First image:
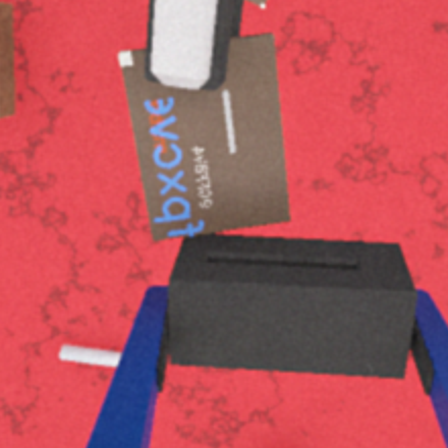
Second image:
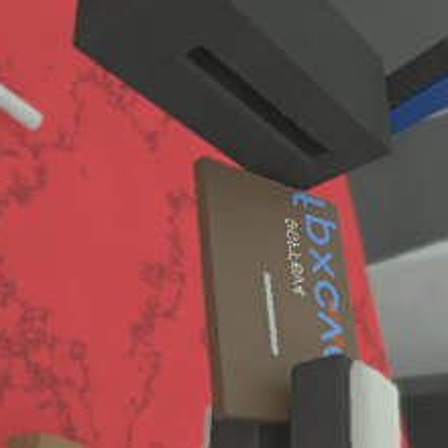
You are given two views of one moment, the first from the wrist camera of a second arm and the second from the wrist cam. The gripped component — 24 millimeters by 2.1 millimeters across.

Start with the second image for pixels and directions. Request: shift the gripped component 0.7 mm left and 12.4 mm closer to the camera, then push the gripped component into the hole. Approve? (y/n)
No. Swing the gripped component's rear end 4 deg left and 6 deg closer to the camera, pivoting on its leading end. Roll it 10 deg clockwise, as seen from its rear end. Then make that move, and push it straight in.

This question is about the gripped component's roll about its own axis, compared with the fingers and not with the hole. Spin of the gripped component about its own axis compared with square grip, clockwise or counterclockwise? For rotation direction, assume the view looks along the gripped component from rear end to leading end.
Counterclockwise
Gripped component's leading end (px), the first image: (222, 229)
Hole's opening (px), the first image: (280, 260)
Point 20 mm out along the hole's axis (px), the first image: (286, 143)
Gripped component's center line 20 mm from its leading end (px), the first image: (206, 117)
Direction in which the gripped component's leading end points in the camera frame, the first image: [0.11, 0.92, 0.37]
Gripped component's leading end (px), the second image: (269, 183)
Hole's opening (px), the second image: (261, 111)
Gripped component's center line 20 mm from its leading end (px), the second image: (286, 327)
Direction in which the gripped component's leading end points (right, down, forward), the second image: [-0.12, -0.93, 0.34]
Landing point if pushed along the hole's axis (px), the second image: (269, 172)
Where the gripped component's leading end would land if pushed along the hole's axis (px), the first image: (221, 238)

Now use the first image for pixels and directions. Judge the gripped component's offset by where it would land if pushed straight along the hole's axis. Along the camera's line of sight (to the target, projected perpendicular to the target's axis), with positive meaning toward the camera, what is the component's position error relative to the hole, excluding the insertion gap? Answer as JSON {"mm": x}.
{"mm": -7.4}

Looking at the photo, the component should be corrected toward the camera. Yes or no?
Yes
